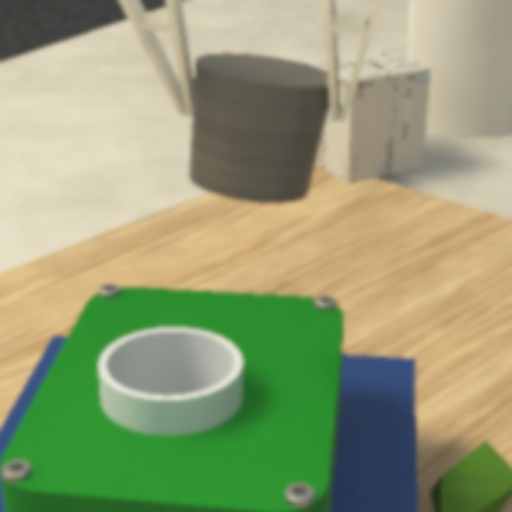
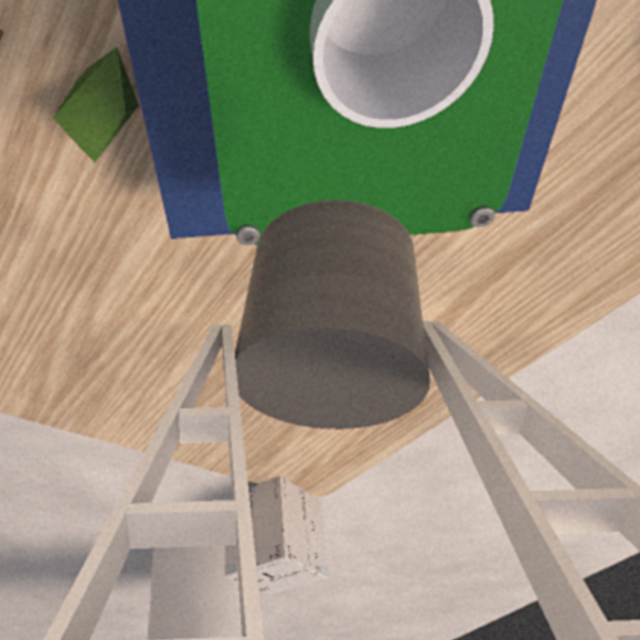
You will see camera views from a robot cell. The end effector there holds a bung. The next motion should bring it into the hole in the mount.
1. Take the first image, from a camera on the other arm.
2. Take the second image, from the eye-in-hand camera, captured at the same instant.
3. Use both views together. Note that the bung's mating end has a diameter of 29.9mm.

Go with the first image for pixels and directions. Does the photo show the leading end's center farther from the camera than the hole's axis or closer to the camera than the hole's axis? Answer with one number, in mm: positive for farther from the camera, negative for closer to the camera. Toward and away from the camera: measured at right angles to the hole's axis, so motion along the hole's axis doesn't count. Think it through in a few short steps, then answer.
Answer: The first image: leading end at [248, 183], hole at [170, 361]
The second image: leading end at [333, 257], hole at [401, 49]
Let g be the gap along the axis, d the offset away from the first image's camera, and s the offset to the right in the first image
s ≈ 19.1 mm
In the first image it looks 40.9 mm out along the axis: 0.87 g + 0.5 d - 0.02 s = 40.9
In the second image it looks 27.7 mm out along the axis: 0.51 g + 0.84 d - 0.18 s = 27.7
Solving: g = 40.2 mm, d = 12.7 mm
Answer: 12.7

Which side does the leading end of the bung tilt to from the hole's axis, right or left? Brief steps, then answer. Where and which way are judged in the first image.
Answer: Leading end at [248, 183]
20 mm back along its center line: [261, 98]
If it were straight, that would be at [249, 99]
The difference has a component of 12.6 px right
At about 4.44 px/mm, that's 12.6 / 4.44 = 2.8 mm
Its rear end leans asin(2.8 / 20) = 8° that way, so its leading end points left
Answer: Left

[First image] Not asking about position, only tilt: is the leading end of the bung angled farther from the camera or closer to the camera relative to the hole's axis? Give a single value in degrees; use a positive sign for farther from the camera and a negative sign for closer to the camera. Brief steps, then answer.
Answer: Leading end at [248, 183]
20 mm back along its center line: [261, 98]
If it were straight, that would be at [249, 99]
The difference has a component of 1.8 px farther from the camera
At about 1.32 px/mm, that's 1.8 / 1.32 = 1.4 mm
Its rear end leans asin(1.4 / 20) = 4° that way, so its leading end points closer to the camera
Answer: -4

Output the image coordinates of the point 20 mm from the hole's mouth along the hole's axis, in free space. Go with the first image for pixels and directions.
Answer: [167, 287]

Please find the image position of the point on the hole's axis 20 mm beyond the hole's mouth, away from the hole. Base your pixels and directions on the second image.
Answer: [419, 107]

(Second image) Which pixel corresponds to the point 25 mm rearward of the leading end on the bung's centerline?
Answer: [328, 375]

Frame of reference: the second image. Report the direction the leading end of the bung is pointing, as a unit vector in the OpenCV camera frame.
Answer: [0.11, -0.85, 0.51]

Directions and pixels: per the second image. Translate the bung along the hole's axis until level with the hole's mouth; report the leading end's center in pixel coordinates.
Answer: [315, 126]

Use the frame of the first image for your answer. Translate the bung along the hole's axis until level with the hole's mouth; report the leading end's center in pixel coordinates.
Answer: [248, 335]
